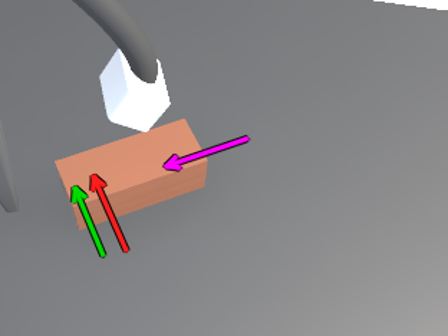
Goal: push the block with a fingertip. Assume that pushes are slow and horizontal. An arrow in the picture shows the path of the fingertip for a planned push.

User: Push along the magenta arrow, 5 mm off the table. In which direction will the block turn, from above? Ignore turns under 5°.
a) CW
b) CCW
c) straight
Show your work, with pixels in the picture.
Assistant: The push goes from (246, 138) to (166, 166).
In the picture, it goes mostly left.
The center of mass is at (132, 174). Projected to the push's height, it's at (132, 182).
The push's line passes through the center of mass.
Pushing left, through the center of mass, slides it with almost no turn.
Answer: c
